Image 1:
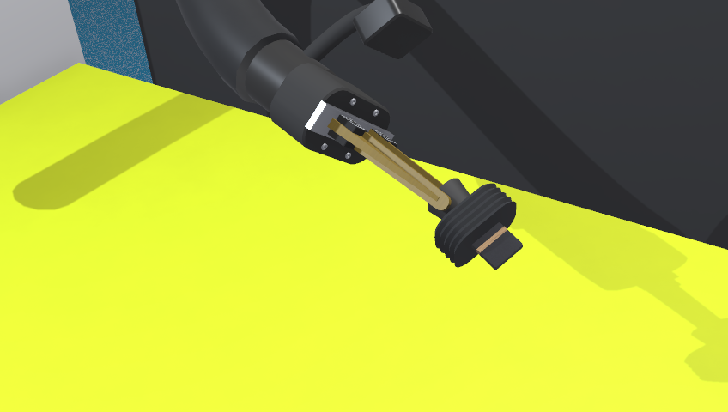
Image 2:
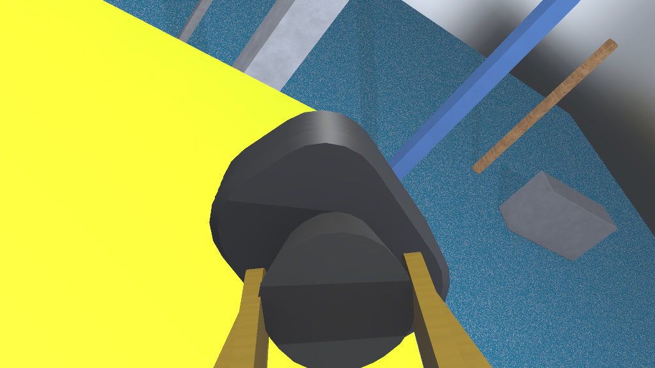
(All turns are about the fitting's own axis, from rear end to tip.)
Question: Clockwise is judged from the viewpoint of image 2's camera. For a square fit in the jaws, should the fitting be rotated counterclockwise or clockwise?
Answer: clockwise

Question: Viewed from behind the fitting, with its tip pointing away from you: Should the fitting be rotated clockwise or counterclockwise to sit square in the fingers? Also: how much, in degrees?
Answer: 28 degrees clockwise
